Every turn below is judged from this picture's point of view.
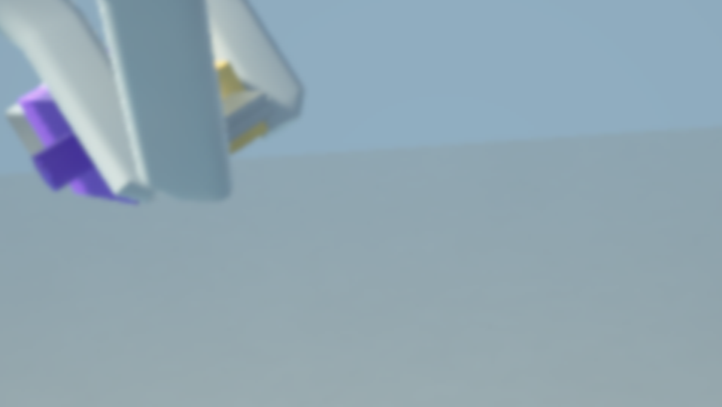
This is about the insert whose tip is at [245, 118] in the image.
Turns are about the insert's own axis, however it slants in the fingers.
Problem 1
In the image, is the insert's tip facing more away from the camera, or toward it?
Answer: Toward
